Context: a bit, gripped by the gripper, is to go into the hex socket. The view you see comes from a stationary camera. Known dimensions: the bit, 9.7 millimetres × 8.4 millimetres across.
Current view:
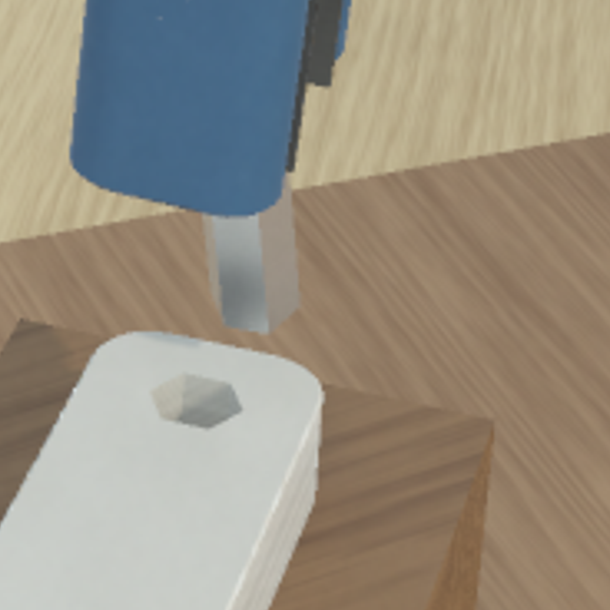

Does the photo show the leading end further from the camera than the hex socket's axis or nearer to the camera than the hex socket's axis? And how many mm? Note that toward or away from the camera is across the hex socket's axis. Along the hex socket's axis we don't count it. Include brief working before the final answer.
Leading end at (255, 302), hex socket at (196, 400)
Gap along the axis ≈ 7.1 mm
Pushed straight in, it lands at (252, 356)
Its miss has a component of 48.7 px further from the camera
Scale that way ≈ 5.42 px/mm
Offset = 48.7 / 5.42 = 9.0 mm
Answer: Further, 9.0 mm
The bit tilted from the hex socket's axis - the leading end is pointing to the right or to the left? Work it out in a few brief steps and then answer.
Leading end at (255, 302)
10 mm back along its center line: (250, 245)
If it were straight, that would be at (260, 223)
The difference has a component of 9.2 px to the left
At about 9.64 px/mm, that's 9.2 / 9.64 = 1.0 mm
Its upper end leans asin(1.0 / 10) = 6° that way, so its leading end points to the right
Answer: Right
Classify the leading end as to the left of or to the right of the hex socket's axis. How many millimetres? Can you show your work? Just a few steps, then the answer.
Leading end at (255, 302), hex socket at (196, 400)
Gap along the axis ≈ 7.1 mm
Pushed straight in, it lands at (252, 356)
Its miss has a component of 53.3 px to the right
Scale that way ≈ 9.49 px/mm
Offset = 53.3 / 9.49 = 5.6 mm
Answer: Right, 5.6 mm
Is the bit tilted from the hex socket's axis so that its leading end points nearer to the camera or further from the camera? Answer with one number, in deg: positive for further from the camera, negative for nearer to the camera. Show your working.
If it were straight, the bit would be seen about 56° from end-on
It's seen about 36° from end-on
Its upper end leans 56 - 36 = 20° nearer to the camera, so its leading end points further from the camera
Answer: +20
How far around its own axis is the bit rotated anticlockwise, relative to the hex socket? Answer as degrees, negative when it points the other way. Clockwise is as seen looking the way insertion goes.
+2
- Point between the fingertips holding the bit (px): (209, 105)
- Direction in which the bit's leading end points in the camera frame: [0.18, 0.67, 0.72]
